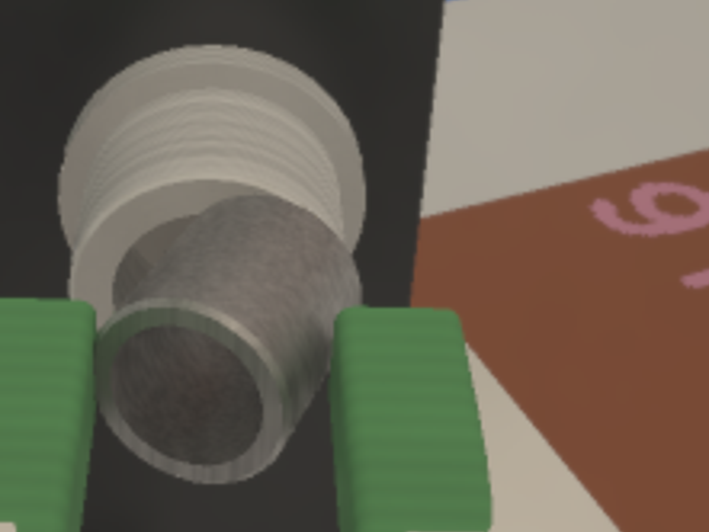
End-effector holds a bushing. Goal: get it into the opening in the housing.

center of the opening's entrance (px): [208, 297]
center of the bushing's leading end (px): [267, 283]
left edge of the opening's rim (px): [112, 297]
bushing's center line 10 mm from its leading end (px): [214, 356]
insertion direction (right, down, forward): [0.01, -0.58, 0.81]
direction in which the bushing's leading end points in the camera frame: [0.36, -0.50, 0.79]
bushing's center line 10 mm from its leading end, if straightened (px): [270, 369]
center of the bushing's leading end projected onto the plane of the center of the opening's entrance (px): [267, 263]
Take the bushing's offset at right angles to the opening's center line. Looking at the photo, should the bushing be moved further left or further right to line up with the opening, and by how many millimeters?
Further left, 4.1 mm
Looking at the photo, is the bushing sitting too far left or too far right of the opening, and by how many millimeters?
Too far right, 4.1 mm
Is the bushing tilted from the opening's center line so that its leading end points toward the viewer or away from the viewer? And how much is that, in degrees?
away, 3.2 degrees
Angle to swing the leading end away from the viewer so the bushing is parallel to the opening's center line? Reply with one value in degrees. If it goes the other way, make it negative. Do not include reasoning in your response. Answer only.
-3.2
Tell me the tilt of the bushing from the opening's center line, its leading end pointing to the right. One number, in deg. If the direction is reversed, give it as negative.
20.5
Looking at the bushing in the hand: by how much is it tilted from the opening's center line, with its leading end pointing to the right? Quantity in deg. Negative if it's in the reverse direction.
20.5
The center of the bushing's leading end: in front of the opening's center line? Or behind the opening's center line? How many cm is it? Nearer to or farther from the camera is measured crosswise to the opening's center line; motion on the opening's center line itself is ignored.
in front, 0.29 cm
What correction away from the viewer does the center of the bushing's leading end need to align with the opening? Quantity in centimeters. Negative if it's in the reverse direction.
0.29
